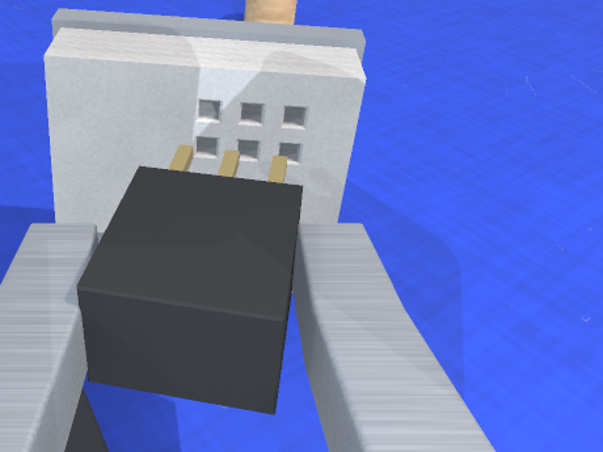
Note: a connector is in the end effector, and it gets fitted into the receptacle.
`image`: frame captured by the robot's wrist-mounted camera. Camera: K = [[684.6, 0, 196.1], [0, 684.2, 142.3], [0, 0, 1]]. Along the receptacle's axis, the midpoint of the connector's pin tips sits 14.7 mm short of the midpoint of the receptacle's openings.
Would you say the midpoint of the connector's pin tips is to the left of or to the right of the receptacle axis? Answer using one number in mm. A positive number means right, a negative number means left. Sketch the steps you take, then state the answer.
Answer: Tip at (231, 176), receptacle at (249, 132)
Gap along the axis ≈ 14.7 mm
Pushed straight in, it lands at (232, 132)
Its miss has a component of 16.9 px left
Scale that way ≈ 5.27 px/mm
Offset = 16.9 / 5.27 = 3.2 mm
=> -3.2
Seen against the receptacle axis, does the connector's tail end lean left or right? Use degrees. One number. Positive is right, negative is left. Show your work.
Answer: Tip at (231, 176)
30 mm back along its center line: (194, 297)
If it were straight, that would be at (228, 301)
The difference has a component of 34.1 px left
At about 7.41 px/mm, that's 34.1 / 7.41 = 4.6 mm
Its tail end leans asin(4.6 / 30) = 9° that way, so its tip points right
=> -9
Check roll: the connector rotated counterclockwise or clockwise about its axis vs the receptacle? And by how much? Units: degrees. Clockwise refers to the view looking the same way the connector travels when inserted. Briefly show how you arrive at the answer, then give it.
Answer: Across its tip, its midline runs from (179, 169) to (285, 182)
Matched to the receptacle, that would run from (179, 167) to (285, 184)
So it's rolled about 3° counterclockwise
=> Counterclockwise, 3 deg
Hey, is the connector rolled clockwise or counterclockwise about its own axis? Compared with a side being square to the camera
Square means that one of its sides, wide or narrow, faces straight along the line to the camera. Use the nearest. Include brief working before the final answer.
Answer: Across its tip, its midline runs from (179, 169) to (285, 182)
Square to the camera, that would run from (180, 160) to (283, 191)
So it's rolled about 12° counterclockwise
=> Counterclockwise
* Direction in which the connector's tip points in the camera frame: [0.21, -0.51, 0.84]
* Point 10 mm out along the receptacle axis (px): (250, 161)
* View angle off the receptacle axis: 30 deg
